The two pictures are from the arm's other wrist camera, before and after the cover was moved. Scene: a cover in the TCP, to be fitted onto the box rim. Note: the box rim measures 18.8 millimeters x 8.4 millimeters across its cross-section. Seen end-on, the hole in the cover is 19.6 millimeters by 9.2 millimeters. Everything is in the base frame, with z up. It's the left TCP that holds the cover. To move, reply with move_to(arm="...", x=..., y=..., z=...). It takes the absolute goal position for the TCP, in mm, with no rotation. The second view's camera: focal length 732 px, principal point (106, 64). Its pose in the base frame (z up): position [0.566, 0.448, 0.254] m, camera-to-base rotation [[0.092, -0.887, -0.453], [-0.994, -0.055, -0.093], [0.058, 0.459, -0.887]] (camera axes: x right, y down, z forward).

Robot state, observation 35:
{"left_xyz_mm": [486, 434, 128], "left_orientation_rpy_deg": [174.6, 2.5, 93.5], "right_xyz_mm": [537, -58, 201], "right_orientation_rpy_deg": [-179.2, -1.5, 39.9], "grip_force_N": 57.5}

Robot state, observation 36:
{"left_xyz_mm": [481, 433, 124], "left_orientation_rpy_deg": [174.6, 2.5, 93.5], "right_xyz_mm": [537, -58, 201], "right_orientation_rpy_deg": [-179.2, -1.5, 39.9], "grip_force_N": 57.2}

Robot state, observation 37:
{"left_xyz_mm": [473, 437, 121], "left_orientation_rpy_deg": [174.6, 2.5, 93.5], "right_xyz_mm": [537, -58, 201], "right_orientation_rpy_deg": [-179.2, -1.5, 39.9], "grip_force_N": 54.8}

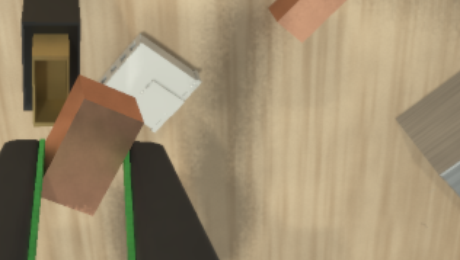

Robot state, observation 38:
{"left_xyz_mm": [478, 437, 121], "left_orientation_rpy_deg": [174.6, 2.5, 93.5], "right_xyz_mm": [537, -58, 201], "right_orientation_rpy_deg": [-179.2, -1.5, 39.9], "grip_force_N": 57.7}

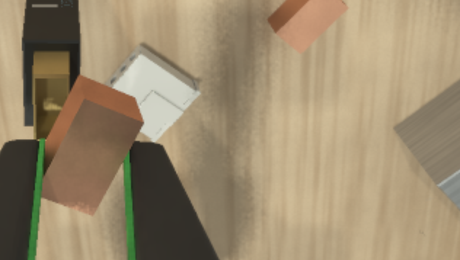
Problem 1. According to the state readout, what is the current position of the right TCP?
[537, -58, 201]
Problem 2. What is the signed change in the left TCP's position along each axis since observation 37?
[5, 0, 0]
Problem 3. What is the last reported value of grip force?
57.7 N
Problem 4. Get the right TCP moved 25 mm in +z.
move_to(arm="right", x=537, y=-58, z=226)
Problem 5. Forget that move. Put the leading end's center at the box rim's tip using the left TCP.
move_to(arm="left", x=478, y=444, z=112)
